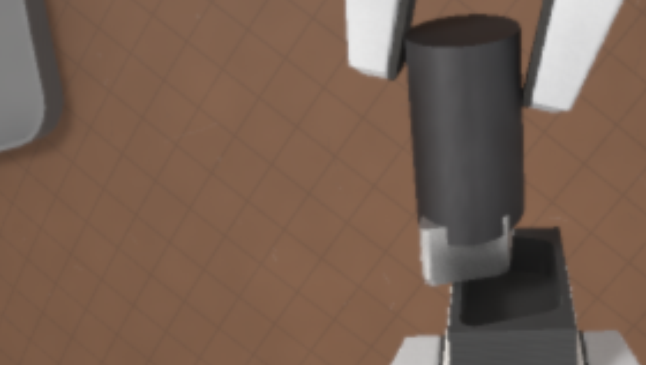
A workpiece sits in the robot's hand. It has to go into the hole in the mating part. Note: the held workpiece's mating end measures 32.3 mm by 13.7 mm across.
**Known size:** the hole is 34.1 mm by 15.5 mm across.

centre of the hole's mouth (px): (510, 273)
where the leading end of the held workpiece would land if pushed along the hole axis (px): (473, 249)
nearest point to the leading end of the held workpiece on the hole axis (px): (510, 268)
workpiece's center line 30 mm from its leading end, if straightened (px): (465, 75)
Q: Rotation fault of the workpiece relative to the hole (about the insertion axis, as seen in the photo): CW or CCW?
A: CW
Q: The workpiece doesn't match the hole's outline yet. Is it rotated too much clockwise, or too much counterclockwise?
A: It's rotated too much clockwise.
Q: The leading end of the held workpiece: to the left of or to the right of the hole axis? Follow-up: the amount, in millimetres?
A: left, 6.0 mm
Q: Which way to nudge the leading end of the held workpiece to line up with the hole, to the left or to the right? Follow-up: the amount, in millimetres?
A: right, 6.0 mm
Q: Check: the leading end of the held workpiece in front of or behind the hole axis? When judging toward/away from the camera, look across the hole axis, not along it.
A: behind
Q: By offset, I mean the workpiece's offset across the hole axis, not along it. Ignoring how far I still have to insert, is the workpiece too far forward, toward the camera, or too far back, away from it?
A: It's too far back.
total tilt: 0°
